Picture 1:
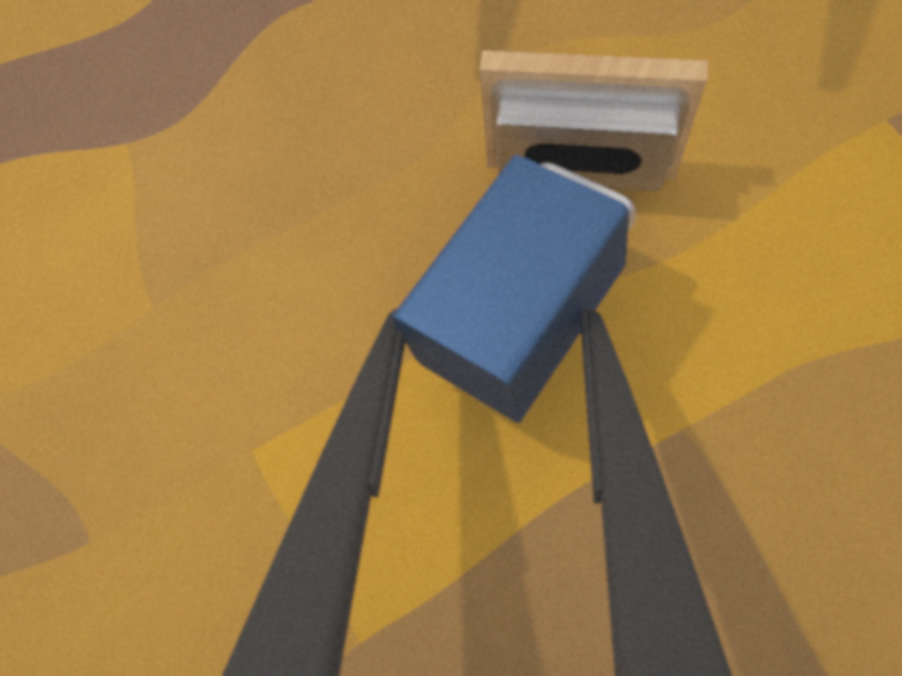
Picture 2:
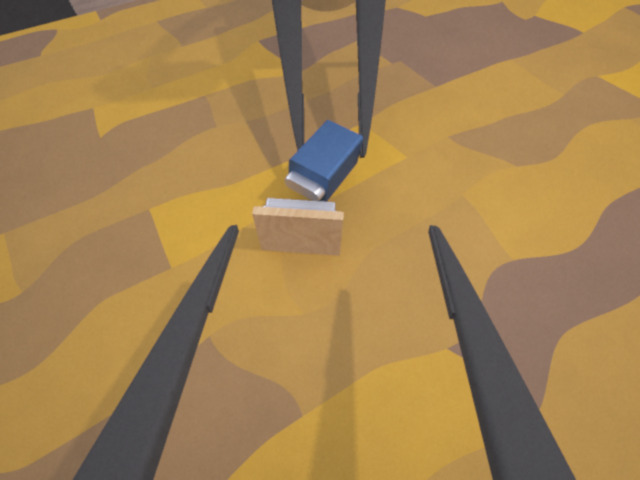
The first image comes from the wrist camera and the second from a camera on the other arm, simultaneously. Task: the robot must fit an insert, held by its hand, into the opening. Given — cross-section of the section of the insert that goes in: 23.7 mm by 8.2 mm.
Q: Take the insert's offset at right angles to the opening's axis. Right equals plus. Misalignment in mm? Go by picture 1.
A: 1.5 mm

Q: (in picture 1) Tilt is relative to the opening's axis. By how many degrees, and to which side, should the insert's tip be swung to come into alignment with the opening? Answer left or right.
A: 27 degrees, left

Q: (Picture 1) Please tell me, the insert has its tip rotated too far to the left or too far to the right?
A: Too far to the right.

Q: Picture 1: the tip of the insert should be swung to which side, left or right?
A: left

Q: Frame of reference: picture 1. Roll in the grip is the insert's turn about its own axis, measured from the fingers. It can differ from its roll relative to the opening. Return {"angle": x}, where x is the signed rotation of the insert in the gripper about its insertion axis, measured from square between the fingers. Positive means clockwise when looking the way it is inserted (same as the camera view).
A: {"angle": -6}

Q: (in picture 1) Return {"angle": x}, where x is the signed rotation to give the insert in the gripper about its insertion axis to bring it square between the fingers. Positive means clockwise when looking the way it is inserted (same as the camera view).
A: {"angle": 6}

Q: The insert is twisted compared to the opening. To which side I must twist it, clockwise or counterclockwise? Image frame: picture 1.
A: Clockwise

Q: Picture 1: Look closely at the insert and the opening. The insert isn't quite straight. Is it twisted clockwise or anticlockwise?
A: anticlockwise

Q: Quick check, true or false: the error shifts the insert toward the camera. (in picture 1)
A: True

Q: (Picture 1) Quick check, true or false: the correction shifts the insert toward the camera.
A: False
